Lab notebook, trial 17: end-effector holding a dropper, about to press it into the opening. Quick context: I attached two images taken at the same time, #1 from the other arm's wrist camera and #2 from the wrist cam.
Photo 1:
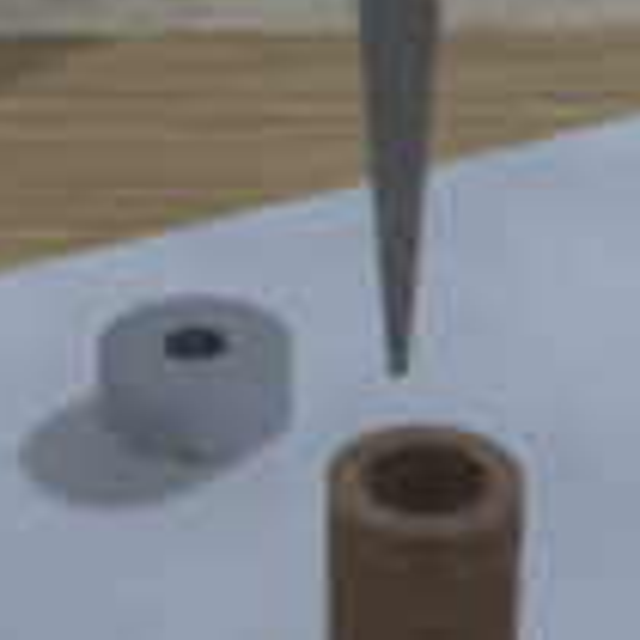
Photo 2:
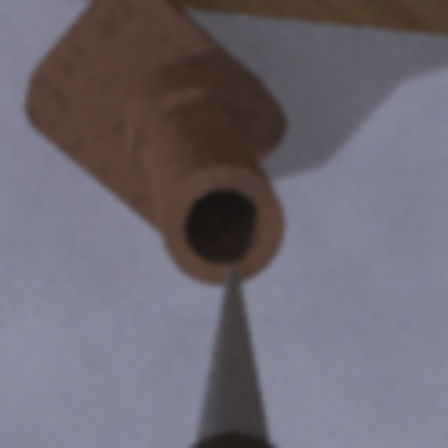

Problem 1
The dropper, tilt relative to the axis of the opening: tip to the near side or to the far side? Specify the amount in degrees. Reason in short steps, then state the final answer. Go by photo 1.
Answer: If it were straight, the dropper would be seen about 58° from end-on
It's seen about 70° from end-on
Its rear end leans 70 - 58 = 12° to the far side, so its tip points to the near side
Answer: near side, 12 deg
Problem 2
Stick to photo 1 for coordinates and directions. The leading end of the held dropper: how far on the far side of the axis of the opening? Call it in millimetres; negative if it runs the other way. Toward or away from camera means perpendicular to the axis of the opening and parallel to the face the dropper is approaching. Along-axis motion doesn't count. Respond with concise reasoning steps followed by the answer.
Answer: Photo 1: tip at (397, 373), opening at (425, 478)
Photo 2: tip at (233, 273), opening at (223, 227)
Let g be the gap along the axis, d the offset away from photo 1's camera, and s the offset to the right in photo 1
s ≈ -2.3 mm
In photo 1 it looks 8.2 mm out along the axis: 0.83 g + 0.56 d = 8.2
In photo 2 it looks -1.0 mm across the axis (right is positive): -0.85 d - 0.53 s = -1.0
Solving: g = 8.1 mm, d = 2.6 mm
Answer: 2.6
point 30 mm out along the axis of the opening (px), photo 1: (432, 137)
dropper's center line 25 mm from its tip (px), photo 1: (399, 63)
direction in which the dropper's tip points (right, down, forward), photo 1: [0.01, 0.97, 0.23]
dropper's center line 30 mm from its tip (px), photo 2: (233, 413)
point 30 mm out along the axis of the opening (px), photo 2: (254, 308)
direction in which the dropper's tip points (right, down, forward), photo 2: [0.00, -0.49, 0.87]
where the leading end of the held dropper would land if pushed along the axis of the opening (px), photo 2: (225, 253)
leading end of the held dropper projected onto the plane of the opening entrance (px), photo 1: (396, 459)
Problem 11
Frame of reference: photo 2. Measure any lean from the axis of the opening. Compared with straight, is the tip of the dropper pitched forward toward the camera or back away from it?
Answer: The tip is pitched forward toward the camera.
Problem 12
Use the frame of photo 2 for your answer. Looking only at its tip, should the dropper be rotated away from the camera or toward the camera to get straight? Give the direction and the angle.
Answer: Away from the camera, 7°
